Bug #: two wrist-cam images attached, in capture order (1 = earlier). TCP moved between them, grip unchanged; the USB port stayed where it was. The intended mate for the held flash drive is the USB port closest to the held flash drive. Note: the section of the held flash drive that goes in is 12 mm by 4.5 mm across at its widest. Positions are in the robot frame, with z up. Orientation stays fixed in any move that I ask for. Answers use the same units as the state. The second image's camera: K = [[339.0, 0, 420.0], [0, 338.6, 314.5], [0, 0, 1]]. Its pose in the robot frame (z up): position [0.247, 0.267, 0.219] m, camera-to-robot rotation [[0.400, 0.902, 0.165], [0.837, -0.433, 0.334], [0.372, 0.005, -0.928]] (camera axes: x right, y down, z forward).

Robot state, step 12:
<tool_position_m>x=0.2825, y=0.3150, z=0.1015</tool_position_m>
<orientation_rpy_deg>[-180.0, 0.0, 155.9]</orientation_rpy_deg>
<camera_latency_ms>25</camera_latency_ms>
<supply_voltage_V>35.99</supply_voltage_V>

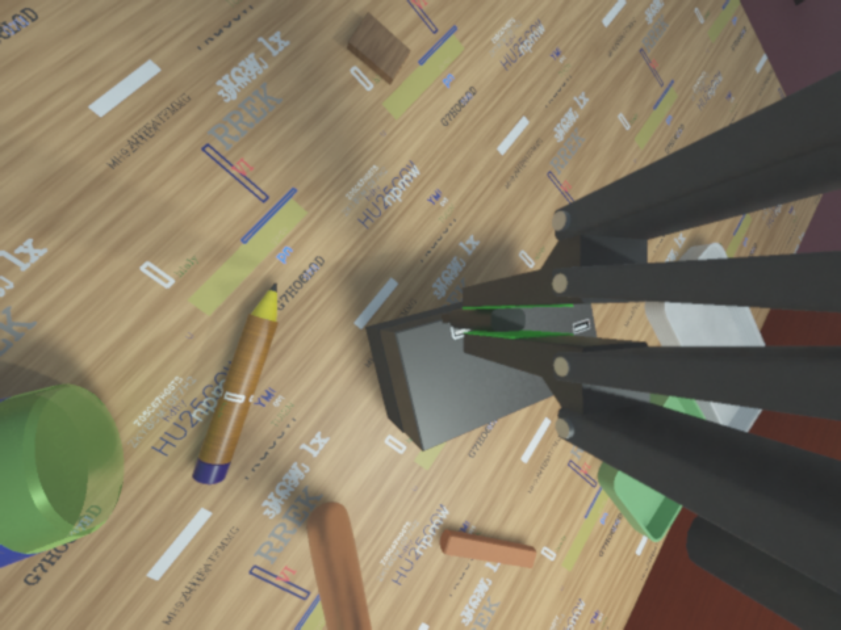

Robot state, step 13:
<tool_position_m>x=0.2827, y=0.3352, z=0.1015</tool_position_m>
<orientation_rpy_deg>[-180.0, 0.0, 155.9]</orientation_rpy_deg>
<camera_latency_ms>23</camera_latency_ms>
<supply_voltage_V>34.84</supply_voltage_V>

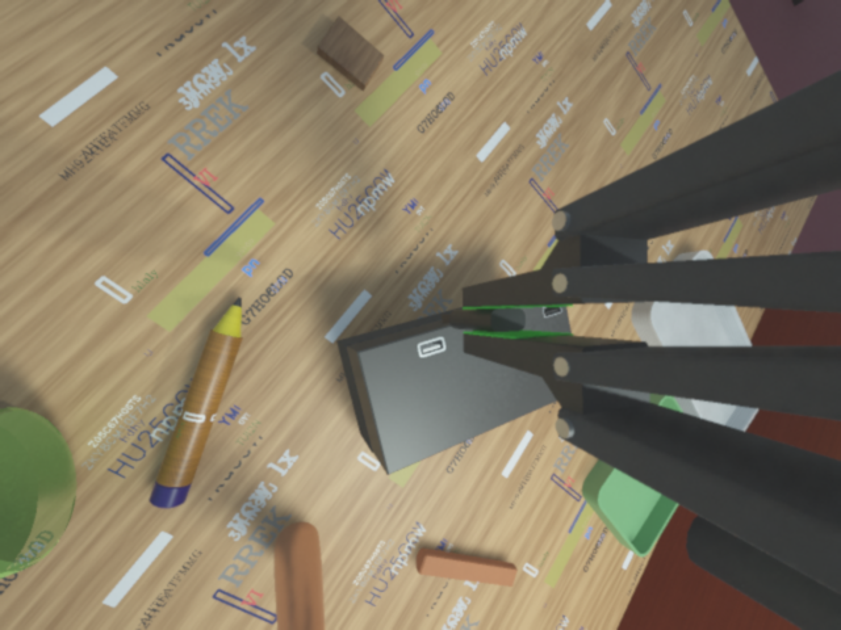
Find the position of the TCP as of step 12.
x=0.2825, y=0.3150, z=0.1015
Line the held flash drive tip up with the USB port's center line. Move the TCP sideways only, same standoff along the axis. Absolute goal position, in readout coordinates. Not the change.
x=0.2924, y=0.3221, z=0.1015
